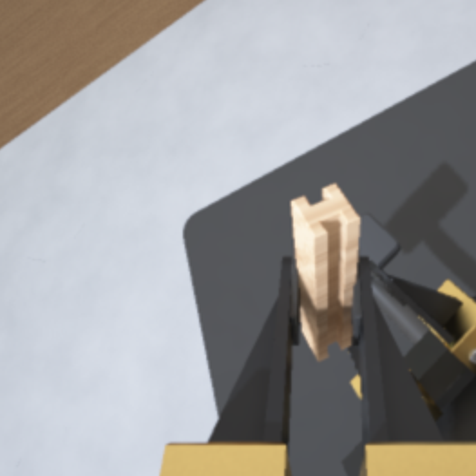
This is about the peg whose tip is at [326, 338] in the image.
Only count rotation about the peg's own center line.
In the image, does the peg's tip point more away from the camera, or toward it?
Away
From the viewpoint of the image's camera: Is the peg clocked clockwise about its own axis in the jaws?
No
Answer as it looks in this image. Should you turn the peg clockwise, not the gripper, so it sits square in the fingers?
Yes
